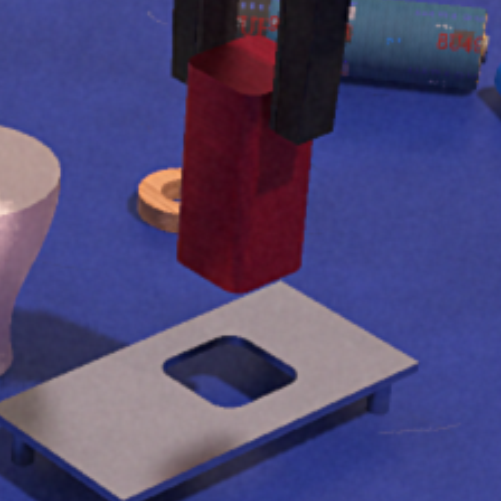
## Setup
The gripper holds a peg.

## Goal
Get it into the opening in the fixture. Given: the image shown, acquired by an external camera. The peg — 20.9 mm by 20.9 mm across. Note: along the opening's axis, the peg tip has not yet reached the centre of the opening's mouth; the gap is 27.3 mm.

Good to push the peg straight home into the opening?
Yes. It's lined up and straight, so push it straight in.
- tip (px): (238, 261)
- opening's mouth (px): (229, 371)
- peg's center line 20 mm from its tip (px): (245, 177)
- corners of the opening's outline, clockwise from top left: (152, 365), (232, 330), (307, 376), (226, 413)
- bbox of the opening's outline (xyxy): [152, 330, 307, 413]
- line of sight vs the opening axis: 58 degrees
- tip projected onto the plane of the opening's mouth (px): (230, 371)
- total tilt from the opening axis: 0 degrees
